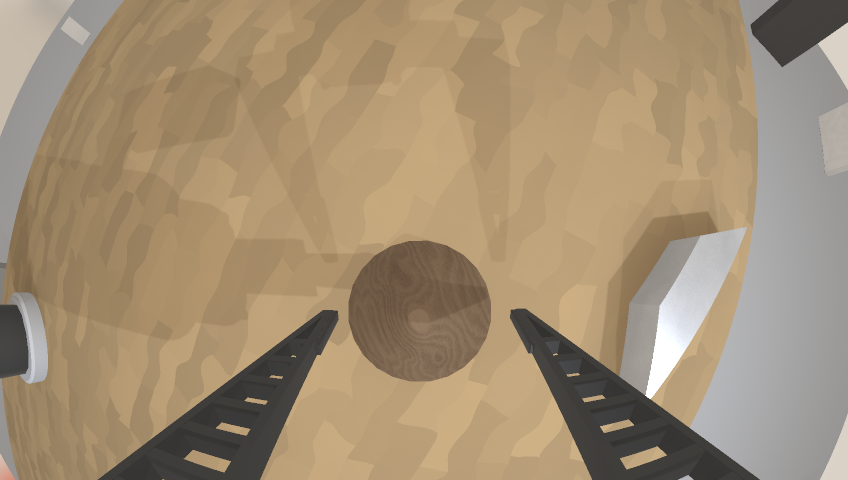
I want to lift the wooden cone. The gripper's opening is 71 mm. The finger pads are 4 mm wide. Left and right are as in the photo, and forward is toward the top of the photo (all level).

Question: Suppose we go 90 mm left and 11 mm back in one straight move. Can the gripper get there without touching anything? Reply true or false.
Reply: false
